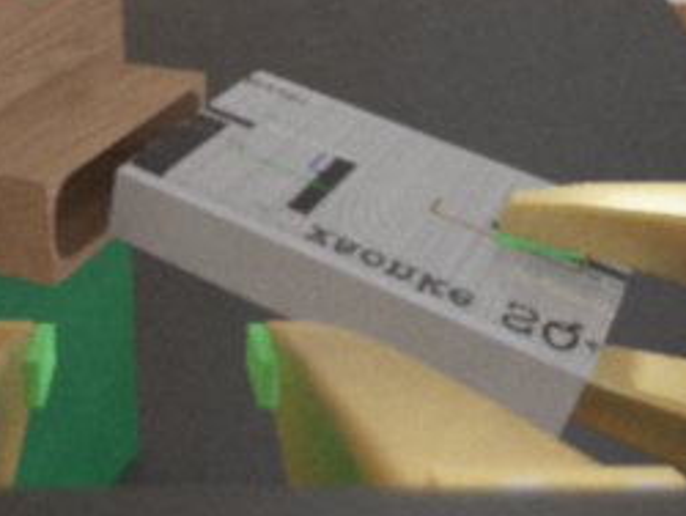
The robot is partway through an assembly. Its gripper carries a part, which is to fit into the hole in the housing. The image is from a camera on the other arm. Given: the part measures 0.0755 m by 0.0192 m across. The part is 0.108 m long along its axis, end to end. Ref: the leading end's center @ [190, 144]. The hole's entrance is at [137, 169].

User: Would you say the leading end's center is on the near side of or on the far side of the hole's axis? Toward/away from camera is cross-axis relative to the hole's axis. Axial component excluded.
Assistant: far side

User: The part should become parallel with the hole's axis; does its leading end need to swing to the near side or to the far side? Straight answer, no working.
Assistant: far side

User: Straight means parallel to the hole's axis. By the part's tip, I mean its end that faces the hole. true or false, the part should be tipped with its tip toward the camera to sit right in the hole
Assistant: false

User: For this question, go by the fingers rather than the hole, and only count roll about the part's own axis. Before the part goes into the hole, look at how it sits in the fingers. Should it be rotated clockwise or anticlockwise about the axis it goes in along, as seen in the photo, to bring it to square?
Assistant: It should be rotated clockwise.

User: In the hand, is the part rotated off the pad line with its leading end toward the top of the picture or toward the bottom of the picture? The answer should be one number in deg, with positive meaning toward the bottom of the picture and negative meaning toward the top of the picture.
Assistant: -11

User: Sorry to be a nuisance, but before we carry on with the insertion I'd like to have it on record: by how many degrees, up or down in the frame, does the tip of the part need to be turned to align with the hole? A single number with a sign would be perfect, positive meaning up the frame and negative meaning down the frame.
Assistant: -13°

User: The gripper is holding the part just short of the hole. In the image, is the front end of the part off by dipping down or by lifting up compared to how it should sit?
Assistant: up
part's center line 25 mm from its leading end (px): [277, 181]
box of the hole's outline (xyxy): [55, 91, 202, 259]
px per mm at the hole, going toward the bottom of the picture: 4.1
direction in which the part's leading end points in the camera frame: [-0.85, -0.40, 0.34]
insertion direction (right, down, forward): [-0.89, -0.19, 0.41]
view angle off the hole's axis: 64°
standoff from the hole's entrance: 6.0 mm
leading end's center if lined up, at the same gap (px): [159, 173]
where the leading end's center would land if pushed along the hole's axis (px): [169, 141]
